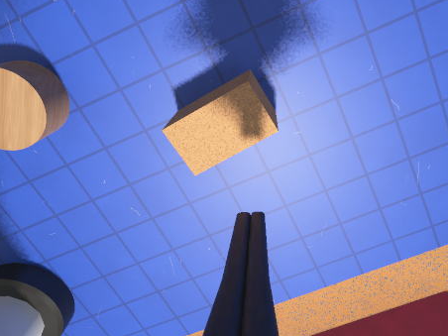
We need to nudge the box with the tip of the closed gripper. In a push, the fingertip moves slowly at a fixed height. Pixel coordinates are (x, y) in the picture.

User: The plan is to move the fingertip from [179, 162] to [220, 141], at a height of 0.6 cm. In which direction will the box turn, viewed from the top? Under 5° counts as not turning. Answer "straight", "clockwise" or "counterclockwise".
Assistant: counterclockwise
